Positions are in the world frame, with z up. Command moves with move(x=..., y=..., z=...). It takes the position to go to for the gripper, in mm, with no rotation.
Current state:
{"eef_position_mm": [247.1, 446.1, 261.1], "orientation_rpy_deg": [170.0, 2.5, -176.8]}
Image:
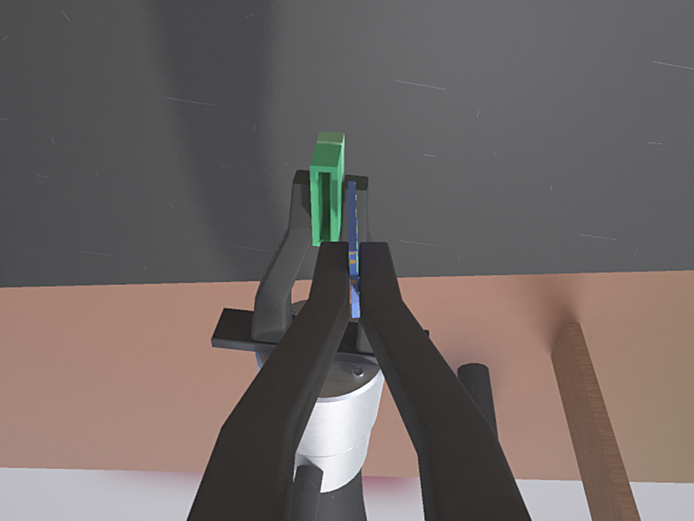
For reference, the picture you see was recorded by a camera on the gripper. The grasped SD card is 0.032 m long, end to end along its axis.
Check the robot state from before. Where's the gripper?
[247.1, 446.1, 261.1]
